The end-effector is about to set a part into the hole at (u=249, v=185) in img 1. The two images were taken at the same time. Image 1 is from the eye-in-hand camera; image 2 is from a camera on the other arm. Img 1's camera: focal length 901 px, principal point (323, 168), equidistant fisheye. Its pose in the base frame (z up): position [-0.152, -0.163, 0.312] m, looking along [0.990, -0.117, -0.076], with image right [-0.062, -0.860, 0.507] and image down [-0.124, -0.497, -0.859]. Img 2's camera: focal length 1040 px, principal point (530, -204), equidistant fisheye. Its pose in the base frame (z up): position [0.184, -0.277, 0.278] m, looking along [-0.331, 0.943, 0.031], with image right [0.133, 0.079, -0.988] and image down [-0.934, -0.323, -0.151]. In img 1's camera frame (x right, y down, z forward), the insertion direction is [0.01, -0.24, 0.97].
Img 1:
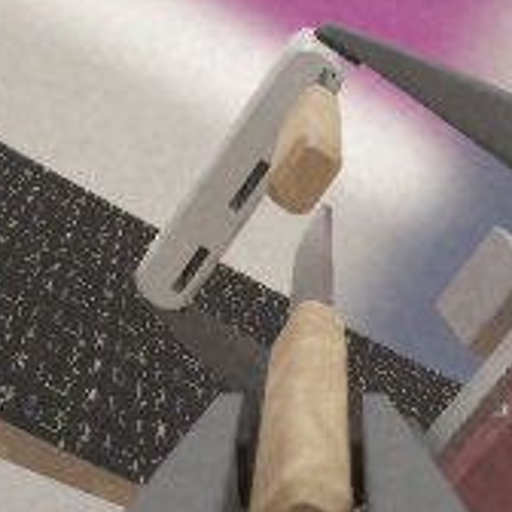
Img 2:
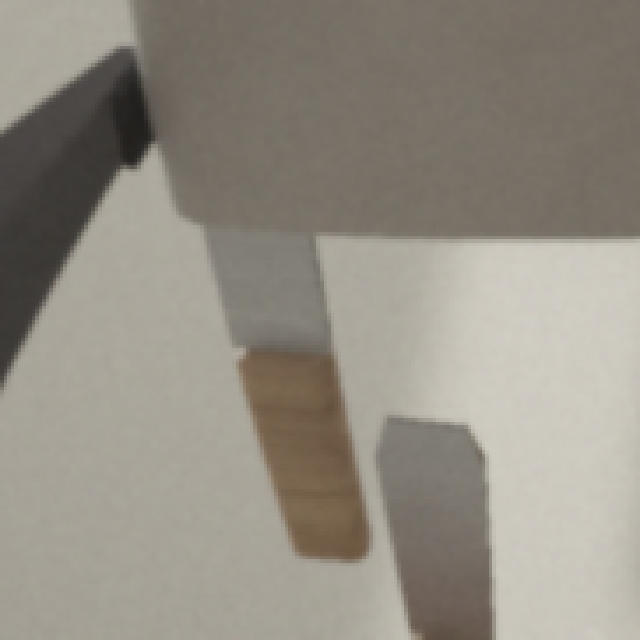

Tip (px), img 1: (313, 222)
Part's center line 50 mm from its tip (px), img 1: (309, 297)
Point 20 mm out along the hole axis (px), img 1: (242, 206)
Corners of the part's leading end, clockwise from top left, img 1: (322, 203), (325, 205), (304, 240), (301, 238)
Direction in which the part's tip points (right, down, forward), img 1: [0.01, -0.24, 0.97]
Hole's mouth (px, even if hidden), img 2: (483, 222)
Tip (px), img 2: (426, 423)
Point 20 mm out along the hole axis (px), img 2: (487, 324)
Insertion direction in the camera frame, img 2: [0.00, -0.95, -0.32]
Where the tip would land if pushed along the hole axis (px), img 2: (414, 314)
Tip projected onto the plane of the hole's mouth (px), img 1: (314, 198)
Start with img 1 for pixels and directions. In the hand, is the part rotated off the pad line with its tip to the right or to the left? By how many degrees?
0°
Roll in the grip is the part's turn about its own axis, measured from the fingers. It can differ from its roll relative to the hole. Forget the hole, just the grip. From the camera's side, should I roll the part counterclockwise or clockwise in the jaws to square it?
counterclockwise
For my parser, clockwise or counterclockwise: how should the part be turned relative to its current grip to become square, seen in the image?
counterclockwise
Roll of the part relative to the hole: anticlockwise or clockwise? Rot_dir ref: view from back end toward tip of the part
Anticlockwise
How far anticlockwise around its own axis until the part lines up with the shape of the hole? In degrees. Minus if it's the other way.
-5
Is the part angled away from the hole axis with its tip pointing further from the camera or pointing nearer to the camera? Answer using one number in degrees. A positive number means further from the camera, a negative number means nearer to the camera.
0
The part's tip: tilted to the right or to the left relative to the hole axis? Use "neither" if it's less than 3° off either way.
neither
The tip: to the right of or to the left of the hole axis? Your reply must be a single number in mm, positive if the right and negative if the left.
18.2
